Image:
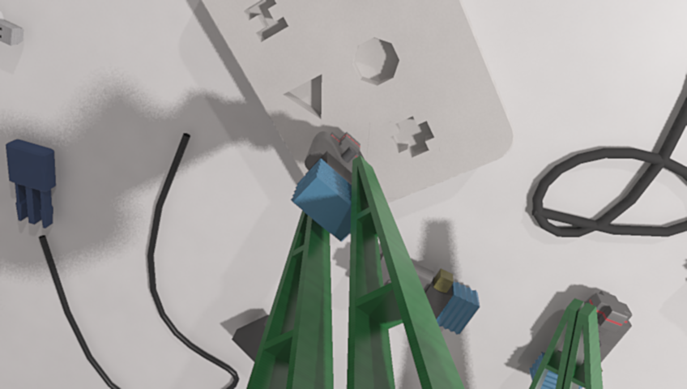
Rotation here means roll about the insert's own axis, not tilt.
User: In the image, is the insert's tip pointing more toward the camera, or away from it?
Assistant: Away

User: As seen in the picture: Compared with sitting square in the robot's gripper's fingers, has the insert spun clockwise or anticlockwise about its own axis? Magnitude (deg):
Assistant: Anticlockwise, 11°
